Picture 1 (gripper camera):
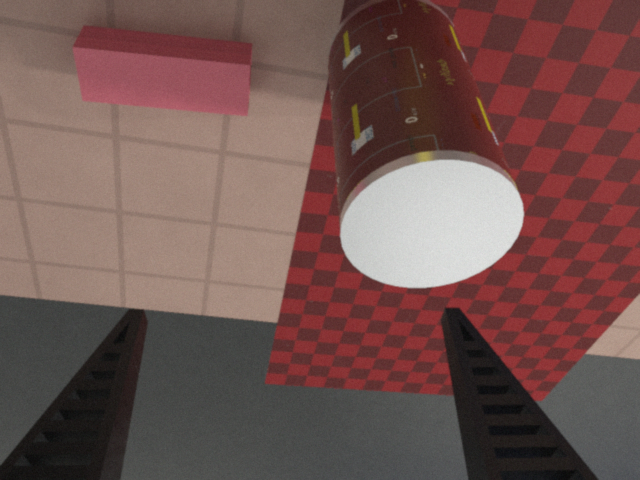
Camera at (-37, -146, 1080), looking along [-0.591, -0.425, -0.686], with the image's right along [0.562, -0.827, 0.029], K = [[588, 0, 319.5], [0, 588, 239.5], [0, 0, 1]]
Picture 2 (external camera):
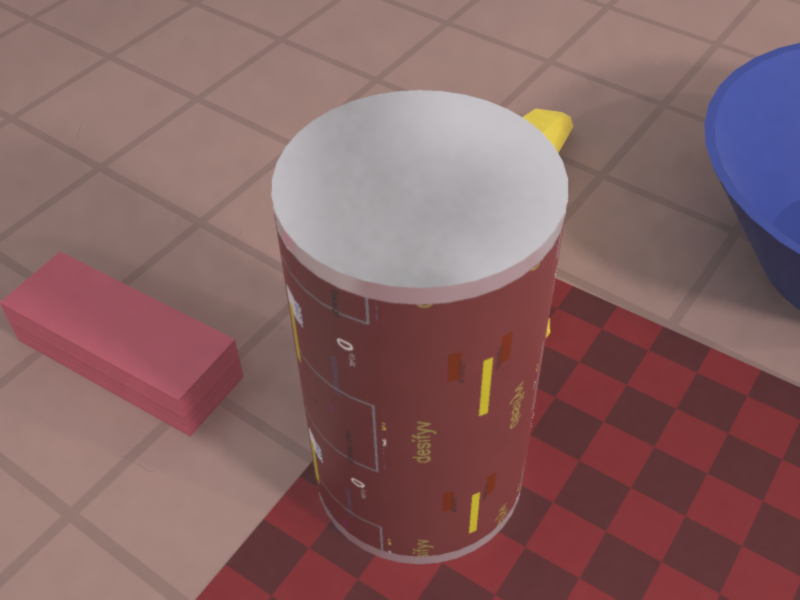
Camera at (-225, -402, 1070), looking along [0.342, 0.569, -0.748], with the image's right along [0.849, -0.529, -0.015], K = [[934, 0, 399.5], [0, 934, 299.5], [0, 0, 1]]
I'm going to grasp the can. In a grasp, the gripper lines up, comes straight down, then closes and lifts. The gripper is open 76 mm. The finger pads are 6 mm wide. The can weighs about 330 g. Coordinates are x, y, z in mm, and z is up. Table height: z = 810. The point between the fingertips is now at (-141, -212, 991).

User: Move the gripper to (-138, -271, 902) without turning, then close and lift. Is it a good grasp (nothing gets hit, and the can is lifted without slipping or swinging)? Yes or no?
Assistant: Yes

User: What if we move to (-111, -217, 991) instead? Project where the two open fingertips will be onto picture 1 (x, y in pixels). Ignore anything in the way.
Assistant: (221, 257) and (549, 257)

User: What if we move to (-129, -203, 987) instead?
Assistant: (133, 268) and (445, 267)
